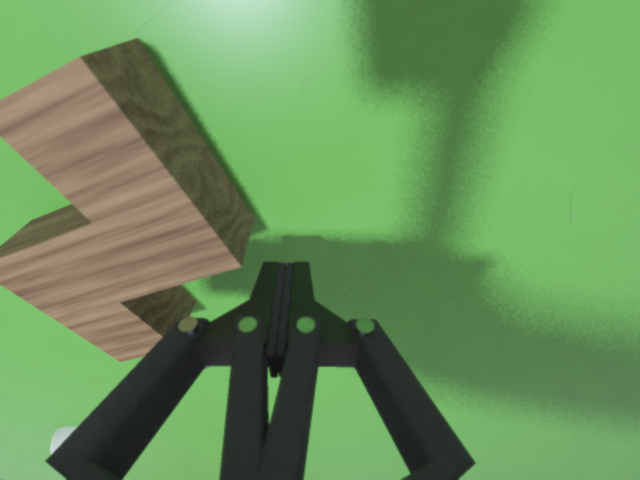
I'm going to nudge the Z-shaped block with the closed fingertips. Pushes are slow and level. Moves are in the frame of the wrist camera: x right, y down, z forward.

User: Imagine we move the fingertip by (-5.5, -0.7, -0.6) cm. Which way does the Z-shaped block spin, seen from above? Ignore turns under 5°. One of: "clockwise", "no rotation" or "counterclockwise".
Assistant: counterclockwise
